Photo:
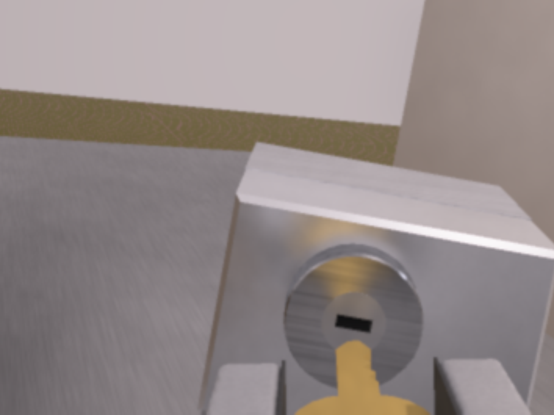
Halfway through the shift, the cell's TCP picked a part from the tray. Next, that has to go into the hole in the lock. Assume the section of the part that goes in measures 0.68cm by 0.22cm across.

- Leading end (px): x=353, y=346
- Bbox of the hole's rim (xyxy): [334, 313, 372, 333]
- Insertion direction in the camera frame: [0.00, -0.05, 1.00]
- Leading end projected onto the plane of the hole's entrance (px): x=351, y=327
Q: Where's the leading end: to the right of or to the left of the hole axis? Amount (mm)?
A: 0 mm
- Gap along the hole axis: 8 mm
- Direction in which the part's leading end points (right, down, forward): [0.00, -0.05, 1.00]
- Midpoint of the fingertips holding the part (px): x=360, y=411
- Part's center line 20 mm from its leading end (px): x=360, y=411
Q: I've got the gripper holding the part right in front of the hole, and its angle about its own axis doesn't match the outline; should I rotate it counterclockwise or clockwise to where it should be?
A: Rotate it 11° clockwise.
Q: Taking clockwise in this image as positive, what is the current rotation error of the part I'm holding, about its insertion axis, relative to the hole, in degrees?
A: -11°
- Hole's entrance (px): x=353, y=323
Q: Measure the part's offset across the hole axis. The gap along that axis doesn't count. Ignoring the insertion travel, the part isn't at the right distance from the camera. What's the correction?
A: Bring it closer to the camera.
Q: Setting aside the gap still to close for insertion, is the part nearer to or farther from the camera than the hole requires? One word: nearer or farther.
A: farther
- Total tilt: 0°
